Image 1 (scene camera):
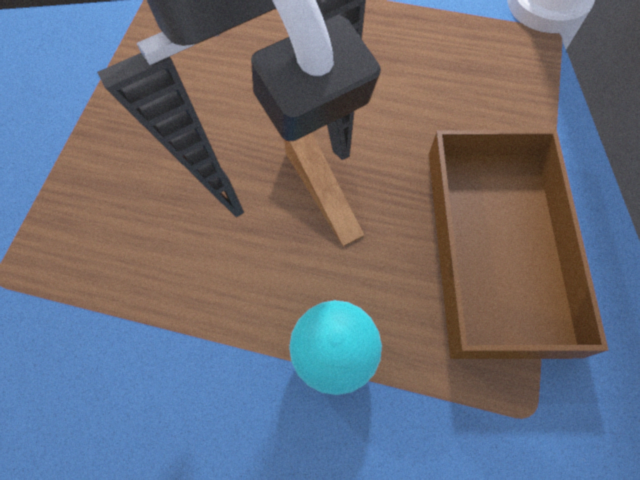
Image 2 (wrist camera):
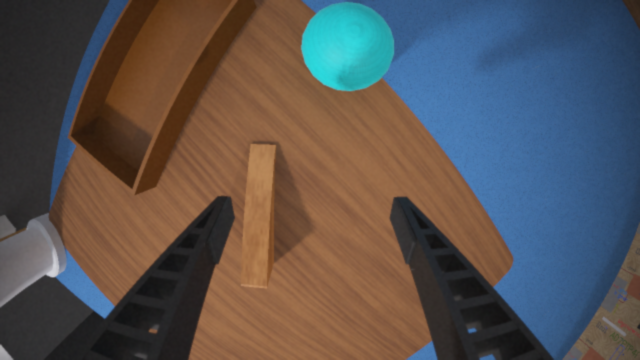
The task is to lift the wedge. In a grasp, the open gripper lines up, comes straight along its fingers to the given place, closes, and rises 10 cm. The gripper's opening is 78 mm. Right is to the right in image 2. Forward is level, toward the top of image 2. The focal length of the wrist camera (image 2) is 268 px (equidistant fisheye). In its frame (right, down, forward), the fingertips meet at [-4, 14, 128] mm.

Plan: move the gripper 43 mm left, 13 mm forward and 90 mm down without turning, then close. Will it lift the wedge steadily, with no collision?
No.

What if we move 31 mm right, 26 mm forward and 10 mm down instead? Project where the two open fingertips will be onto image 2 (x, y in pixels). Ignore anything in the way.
[296, 151] and [441, 154]

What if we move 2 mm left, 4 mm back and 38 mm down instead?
[248, 196] and [371, 197]

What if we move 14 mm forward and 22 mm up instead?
[216, 189] and [407, 189]

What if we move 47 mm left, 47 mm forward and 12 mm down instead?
[159, 118] and [295, 111]

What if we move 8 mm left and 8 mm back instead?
[220, 222] and [375, 224]

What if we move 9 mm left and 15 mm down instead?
[225, 200] and [367, 201]

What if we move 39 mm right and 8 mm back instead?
[311, 223] and [456, 219]

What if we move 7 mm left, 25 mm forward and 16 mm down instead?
[226, 154] and [371, 154]
